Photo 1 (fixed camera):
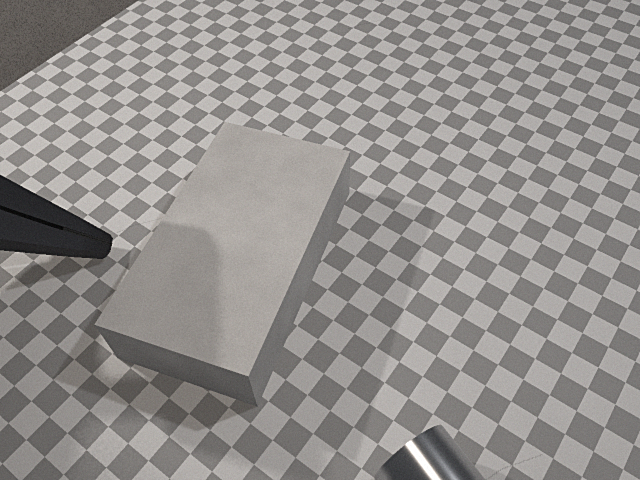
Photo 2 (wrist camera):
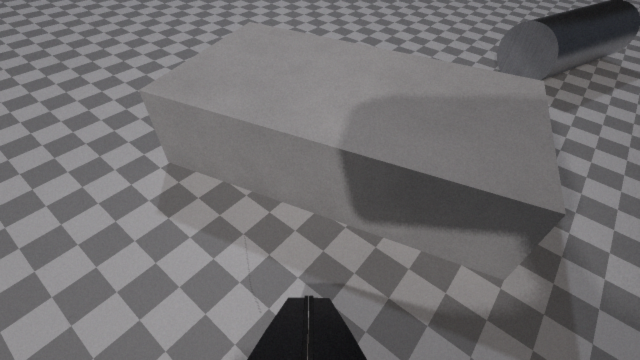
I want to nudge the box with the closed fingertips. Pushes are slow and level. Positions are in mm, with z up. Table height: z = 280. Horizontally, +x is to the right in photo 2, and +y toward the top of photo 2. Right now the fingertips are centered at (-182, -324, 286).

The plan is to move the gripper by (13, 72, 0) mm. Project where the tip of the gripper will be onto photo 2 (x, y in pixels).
(339, 158)

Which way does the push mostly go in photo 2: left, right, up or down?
up

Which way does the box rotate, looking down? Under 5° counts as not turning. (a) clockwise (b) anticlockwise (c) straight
c

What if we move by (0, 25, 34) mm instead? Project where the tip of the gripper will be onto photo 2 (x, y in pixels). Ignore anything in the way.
(311, 177)

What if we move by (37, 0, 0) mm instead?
(425, 309)

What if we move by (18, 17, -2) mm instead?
(360, 264)

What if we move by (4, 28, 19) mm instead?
(323, 202)

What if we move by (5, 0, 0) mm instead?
(325, 308)
